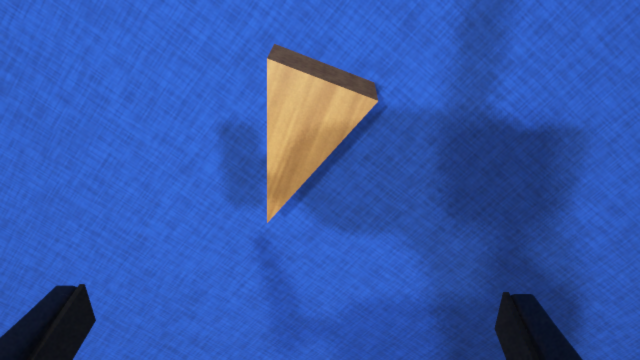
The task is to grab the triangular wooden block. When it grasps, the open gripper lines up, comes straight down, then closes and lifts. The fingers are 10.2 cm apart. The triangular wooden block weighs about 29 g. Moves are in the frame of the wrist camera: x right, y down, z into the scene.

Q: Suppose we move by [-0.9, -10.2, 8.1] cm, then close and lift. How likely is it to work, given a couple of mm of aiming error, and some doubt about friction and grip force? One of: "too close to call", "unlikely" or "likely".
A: unlikely

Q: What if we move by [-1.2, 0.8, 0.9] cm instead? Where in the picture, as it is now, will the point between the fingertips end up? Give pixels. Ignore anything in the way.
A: [248, 325]

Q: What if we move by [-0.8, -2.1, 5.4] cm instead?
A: [279, 208]

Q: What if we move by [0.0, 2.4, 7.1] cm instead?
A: [302, 318]

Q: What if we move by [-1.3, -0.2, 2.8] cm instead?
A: [253, 276]

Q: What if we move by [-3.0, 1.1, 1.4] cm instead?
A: [189, 330]

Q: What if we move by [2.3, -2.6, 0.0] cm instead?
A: [383, 203]

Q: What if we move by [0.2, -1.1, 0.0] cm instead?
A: [300, 262]
